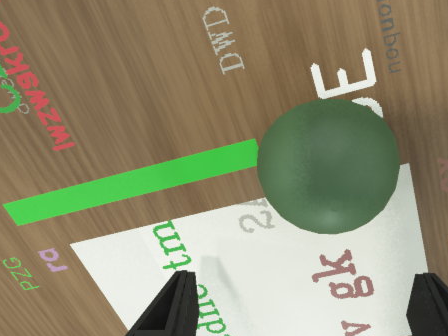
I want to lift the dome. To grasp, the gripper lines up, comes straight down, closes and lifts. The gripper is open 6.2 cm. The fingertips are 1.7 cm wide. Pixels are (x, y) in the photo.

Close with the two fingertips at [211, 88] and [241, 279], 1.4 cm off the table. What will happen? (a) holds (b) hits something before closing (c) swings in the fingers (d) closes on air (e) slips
d
